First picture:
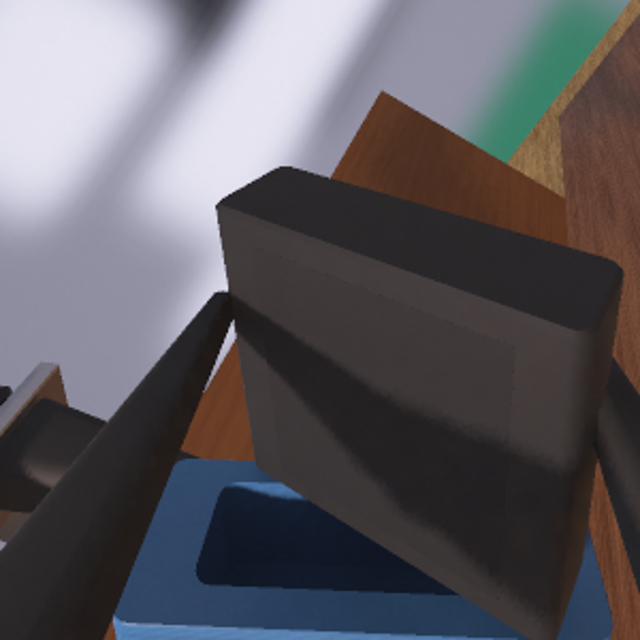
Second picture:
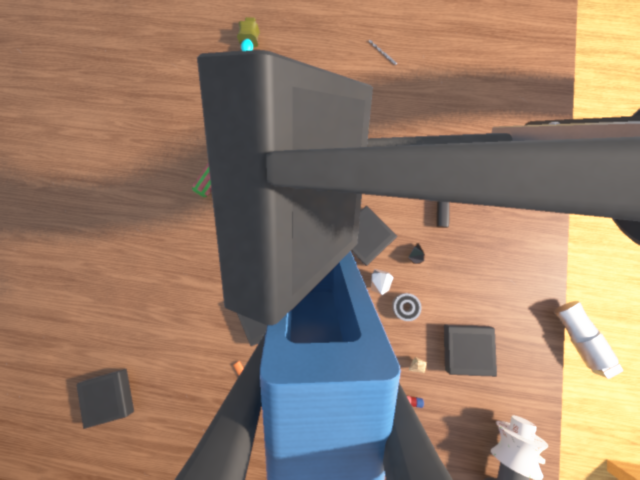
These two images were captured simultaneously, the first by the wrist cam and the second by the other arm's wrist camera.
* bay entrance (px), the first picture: (383, 536)
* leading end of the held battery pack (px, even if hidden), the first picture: (406, 506)
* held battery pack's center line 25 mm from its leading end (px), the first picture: (403, 406)
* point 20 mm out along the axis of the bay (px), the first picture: (386, 455)
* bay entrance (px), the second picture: (317, 279)
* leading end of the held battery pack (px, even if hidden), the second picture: (304, 269)
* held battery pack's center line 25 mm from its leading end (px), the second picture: (306, 200)
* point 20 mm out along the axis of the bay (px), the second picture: (318, 224)
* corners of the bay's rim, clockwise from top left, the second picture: (291, 246), (334, 245), (363, 341), (284, 343)
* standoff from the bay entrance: 0.22 cm
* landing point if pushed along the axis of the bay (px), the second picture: (304, 274)
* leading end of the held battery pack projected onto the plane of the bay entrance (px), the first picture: (405, 514)
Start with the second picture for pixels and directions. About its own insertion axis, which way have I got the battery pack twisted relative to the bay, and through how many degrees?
Clockwise, through 31 degrees.
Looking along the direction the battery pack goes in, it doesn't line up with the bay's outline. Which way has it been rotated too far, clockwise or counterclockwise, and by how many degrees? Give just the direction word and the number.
clockwise 31
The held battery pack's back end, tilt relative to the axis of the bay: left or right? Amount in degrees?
right, 1°
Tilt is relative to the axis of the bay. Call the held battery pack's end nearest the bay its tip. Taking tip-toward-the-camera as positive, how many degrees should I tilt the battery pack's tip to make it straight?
3 degrees
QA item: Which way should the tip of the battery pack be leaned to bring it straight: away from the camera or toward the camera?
The tip should be leaned 3° toward the camera.
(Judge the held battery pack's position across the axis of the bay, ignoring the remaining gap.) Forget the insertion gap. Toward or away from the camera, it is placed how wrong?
Too far away from the camera
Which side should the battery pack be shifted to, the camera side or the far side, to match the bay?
The camera side, 3.8 mm.
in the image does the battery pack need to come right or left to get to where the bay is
right
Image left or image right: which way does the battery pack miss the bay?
Image left
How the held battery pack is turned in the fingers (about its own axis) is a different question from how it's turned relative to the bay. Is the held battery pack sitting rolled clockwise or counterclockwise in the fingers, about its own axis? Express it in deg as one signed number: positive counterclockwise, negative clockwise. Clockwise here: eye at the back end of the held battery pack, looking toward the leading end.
-31
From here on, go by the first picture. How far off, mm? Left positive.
-3.9 mm
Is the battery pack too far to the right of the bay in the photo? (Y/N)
Y
